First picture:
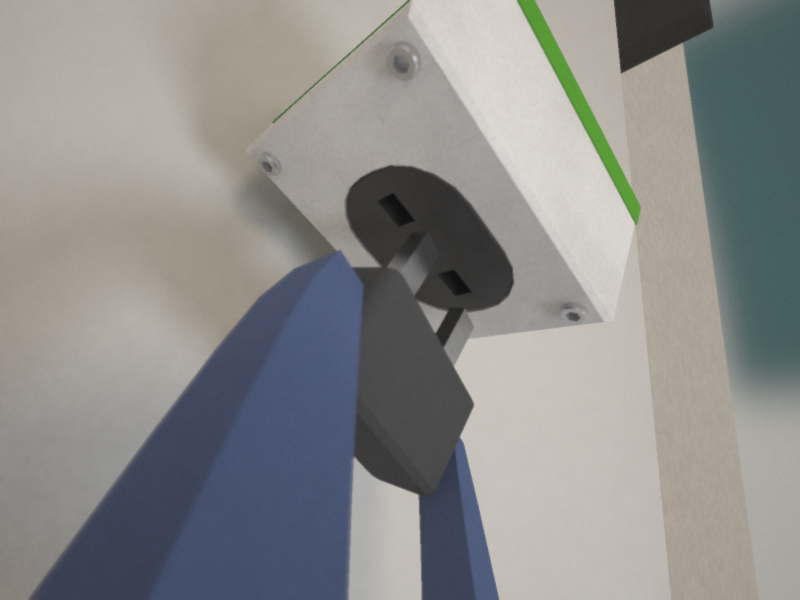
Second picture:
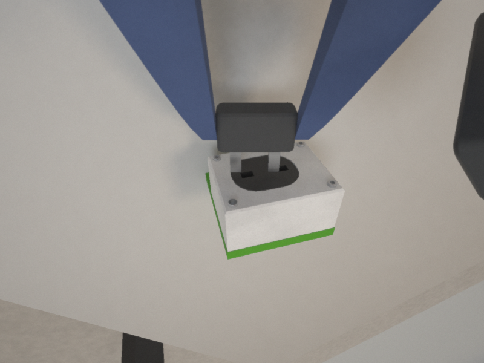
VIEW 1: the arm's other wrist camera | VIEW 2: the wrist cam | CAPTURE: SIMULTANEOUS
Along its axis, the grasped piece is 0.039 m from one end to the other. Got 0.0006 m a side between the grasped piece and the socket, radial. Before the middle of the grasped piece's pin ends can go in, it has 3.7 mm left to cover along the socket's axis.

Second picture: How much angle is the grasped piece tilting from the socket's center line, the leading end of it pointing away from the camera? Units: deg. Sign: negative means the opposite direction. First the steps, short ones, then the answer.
Leading end at (254, 170)
30 mm back along its center line: (255, 124)
If it were straight, that would be at (255, 125)
The difference has a component of 1.4 px further from the camera
At about 0.93 px/mm, that's 1.4 / 0.93 = 1.5 mm
Its tail end leans asin(1.5 / 30) = 3° that way, so its leading end points nearer to the camera
Answer: -3

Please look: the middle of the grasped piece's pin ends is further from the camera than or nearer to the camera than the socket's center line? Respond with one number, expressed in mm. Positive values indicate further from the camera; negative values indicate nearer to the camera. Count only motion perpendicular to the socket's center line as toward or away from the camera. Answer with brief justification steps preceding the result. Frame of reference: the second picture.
The second picture: leading end at (254, 170), socket at (264, 171)
The first picture: leading end at (446, 281), socket at (426, 248)
Let g be the gap along the axis, d the offset away from the second picture's camera, and s the offset to the right in the second picture
s ≈ -6.1 mm
In the second picture it looks 0.2 mm out along the axis: 0.79 g + 0.61 d + 0.01 s = 0.2
In the first picture it looks 7.3 mm across the axis (right is positive): -0.76 d - 0.65 s = 7.3
Solving: g = 3.7 mm, d = -4.4 mm
Answer: -4.4

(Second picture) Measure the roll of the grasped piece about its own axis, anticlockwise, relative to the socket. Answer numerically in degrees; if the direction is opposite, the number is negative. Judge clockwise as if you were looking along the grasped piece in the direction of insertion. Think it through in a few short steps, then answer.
Across its leading end, its midline runs from (230, 170) to (278, 170)
Matched to the socket, that would run from (230, 174) to (276, 167)
So it's rolled about 14° clockwise
Answer: -14

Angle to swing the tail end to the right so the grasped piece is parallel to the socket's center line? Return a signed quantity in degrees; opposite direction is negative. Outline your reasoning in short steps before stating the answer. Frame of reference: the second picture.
Leading end at (254, 170)
30 mm back along its center line: (255, 124)
If it were straight, that would be at (255, 125)
The difference has a component of 0.5 px to the right
At about 1.91 px/mm, that's 0.5 / 1.91 = 0.3 mm
Its tail end leans asin(0.3 / 30) = 1° that way, so its leading end points to the left
Answer: -1

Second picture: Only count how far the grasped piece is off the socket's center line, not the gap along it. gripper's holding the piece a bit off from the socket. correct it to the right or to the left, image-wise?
to the right

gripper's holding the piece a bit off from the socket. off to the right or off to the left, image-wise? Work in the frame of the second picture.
to the left

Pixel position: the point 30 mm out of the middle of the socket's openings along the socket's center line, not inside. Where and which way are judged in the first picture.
(363, 356)

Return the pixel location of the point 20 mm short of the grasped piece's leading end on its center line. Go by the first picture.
(404, 351)

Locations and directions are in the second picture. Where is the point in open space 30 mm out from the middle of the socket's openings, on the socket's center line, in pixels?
(266, 127)

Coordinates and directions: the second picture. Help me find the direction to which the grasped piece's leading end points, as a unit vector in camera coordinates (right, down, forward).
[0.00, 0.80, 0.60]

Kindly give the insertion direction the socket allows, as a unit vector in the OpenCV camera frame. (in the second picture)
[0.01, 0.77, 0.64]

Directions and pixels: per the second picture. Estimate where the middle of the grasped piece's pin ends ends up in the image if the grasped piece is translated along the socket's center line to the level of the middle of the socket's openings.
(254, 175)

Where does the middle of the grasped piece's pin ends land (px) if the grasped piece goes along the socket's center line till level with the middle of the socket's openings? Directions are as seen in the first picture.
(452, 269)

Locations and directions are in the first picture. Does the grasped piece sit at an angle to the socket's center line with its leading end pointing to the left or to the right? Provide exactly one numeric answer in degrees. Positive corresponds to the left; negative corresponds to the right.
-3

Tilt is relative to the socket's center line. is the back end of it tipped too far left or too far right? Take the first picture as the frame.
left

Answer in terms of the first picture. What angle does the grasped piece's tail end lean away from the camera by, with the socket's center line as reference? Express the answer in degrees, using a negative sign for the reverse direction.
1
